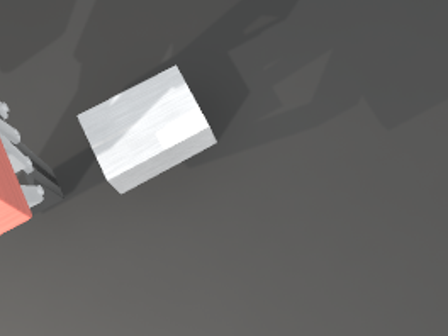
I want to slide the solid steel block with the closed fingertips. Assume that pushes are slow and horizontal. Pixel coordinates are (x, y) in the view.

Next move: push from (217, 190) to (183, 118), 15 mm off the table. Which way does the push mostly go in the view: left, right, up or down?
up

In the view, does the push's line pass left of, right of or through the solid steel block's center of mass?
Right of it

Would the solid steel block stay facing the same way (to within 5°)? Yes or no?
No
